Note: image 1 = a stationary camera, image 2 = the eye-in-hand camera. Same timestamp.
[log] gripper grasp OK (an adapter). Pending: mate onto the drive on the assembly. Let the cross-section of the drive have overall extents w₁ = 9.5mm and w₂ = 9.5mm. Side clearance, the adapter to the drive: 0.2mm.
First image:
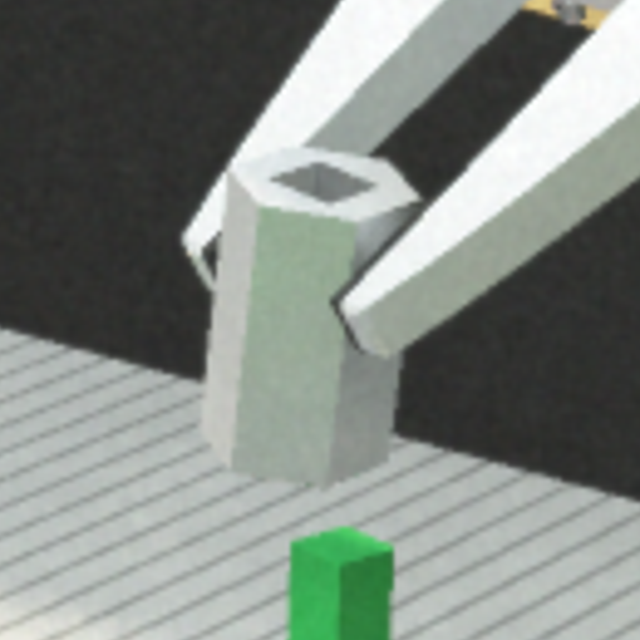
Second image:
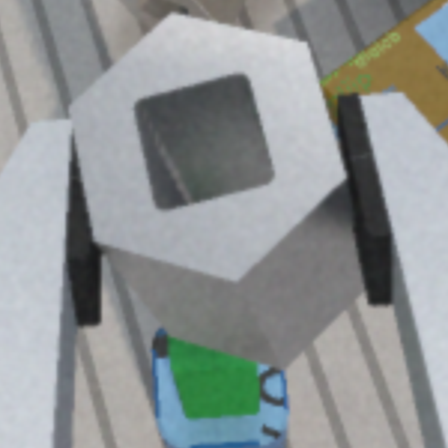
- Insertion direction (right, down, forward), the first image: [-0.04, 0.96, 0.27]
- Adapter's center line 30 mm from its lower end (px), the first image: [319, 222]
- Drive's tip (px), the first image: [342, 544]
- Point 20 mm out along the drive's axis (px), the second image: [203, 277]
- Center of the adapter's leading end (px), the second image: [254, 256]
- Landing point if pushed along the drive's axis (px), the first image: [290, 539]
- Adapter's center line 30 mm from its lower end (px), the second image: [211, 161]
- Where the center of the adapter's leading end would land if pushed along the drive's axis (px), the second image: [255, 285]
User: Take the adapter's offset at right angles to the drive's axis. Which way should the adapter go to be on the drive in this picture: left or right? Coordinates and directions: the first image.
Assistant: right
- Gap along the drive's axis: 11.9 mm
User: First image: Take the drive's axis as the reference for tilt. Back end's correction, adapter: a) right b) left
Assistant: b
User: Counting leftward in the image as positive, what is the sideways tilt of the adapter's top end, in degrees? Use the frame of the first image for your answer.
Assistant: -4.1°
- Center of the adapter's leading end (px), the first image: [293, 448]
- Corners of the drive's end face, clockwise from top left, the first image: [287, 541], [345, 525], [396, 547], [339, 564]
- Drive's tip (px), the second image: [210, 324]
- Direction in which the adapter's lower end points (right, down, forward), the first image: [-0.12, 0.93, 0.35]
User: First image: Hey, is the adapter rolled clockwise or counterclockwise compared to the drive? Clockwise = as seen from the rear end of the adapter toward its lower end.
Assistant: Counterclockwise
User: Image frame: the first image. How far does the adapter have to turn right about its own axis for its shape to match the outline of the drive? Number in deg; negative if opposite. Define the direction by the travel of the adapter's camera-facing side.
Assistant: -8.4
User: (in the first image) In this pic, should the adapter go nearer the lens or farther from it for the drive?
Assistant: Nearer
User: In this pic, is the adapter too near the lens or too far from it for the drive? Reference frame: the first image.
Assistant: Too far
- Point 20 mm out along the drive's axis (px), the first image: [348, 391]
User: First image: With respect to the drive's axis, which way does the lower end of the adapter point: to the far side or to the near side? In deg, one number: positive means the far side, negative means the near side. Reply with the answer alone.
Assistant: 4.9
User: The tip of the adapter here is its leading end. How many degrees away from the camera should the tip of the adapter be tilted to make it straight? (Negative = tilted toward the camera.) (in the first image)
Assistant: -4.9°
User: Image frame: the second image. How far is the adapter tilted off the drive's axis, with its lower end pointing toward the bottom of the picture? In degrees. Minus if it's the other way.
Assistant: -0.1
